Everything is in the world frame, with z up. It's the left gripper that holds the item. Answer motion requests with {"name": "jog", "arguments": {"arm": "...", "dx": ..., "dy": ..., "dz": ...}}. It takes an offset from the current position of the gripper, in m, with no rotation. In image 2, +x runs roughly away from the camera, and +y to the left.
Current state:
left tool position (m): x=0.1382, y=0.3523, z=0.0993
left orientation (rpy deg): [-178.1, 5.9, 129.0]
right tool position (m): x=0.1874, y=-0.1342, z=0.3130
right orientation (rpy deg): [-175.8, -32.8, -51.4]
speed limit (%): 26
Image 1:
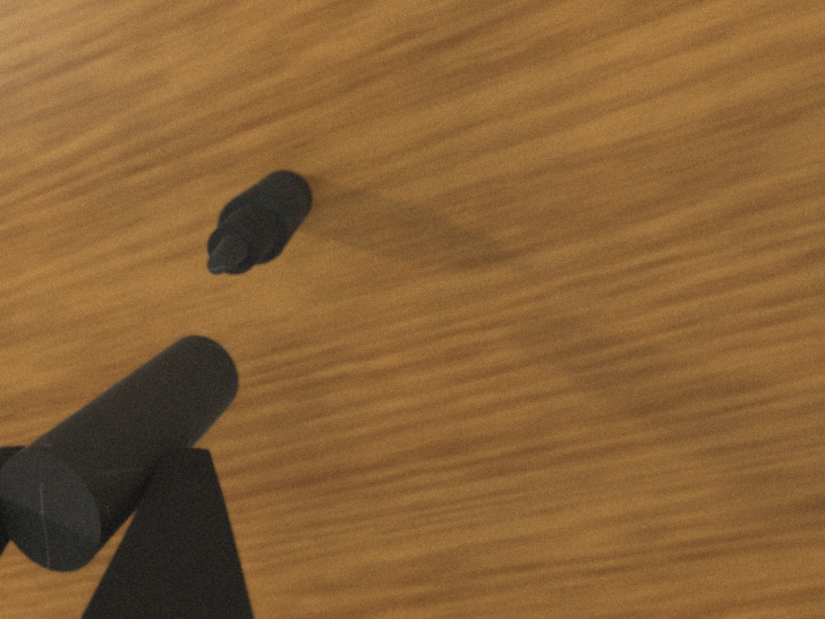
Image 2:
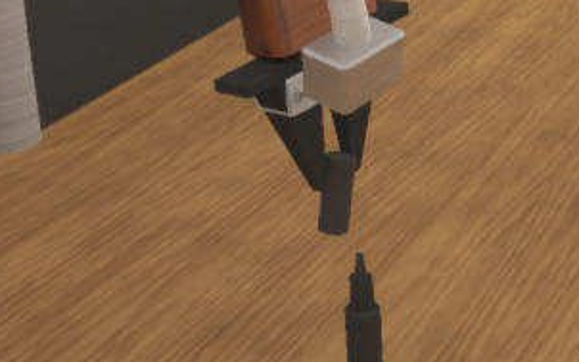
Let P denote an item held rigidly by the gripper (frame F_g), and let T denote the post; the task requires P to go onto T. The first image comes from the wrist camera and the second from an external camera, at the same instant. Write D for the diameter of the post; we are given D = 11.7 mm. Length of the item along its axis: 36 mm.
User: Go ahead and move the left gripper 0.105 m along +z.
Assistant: {"name": "jog", "arguments": {"arm": "left", "dx": 0.0000, "dy": 0.0000, "dz": 0.1050}}
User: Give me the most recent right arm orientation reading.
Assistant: [-175.8, -32.8, -51.4]
